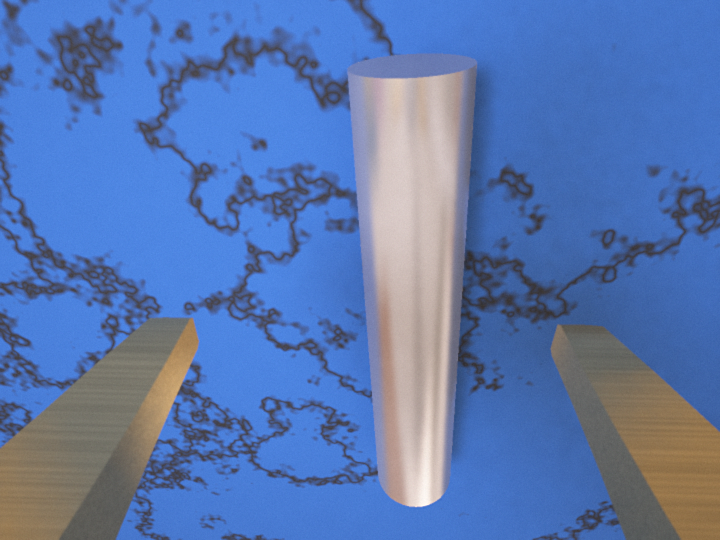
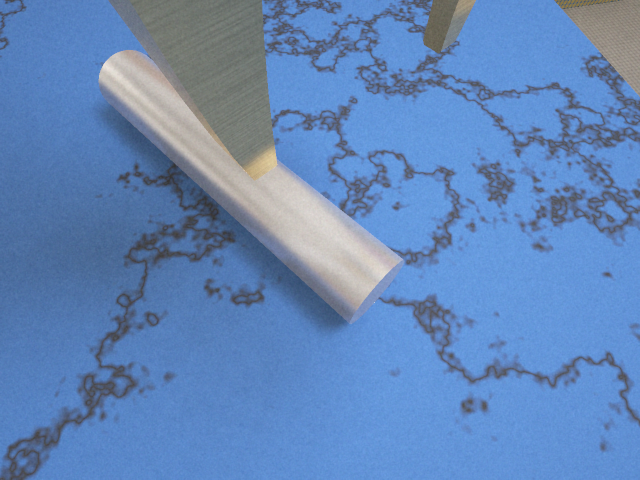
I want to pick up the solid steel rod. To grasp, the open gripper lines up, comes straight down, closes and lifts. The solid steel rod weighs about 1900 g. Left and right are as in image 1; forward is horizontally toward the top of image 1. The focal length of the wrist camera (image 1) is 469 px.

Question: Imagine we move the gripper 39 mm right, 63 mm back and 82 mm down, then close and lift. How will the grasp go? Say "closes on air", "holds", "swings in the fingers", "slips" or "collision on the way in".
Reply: collision on the way in

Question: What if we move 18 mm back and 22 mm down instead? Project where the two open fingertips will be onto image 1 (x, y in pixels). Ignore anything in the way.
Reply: (237, 326) and (510, 331)
